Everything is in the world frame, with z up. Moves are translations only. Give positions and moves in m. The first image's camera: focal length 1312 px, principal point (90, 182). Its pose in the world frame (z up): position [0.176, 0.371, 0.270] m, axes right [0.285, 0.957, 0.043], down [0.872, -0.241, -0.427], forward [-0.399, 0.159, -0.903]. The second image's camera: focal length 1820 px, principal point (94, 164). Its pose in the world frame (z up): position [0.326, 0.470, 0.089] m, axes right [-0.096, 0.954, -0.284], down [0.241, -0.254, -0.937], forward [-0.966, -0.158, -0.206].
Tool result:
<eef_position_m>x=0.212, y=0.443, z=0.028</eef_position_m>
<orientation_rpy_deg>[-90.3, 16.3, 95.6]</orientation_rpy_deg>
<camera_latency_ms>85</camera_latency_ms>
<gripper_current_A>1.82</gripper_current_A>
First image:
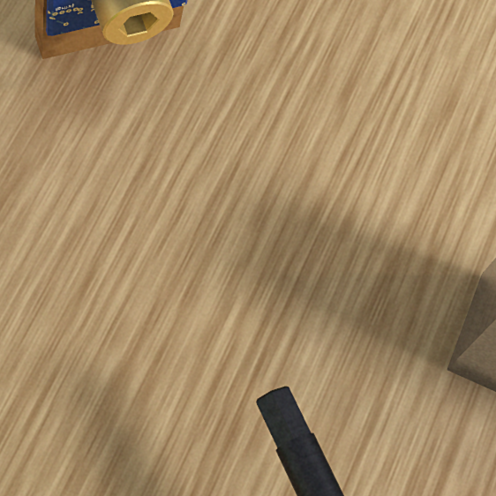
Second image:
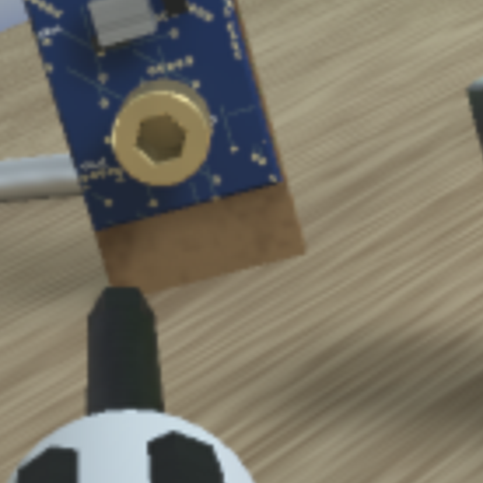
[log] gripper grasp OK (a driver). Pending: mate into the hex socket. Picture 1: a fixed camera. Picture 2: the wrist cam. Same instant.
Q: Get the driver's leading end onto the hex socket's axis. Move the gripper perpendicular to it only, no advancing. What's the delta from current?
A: x=0.000, y=0.000, z=0.002
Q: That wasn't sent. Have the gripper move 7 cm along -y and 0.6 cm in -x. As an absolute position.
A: x=0.206, y=0.373, z=0.028
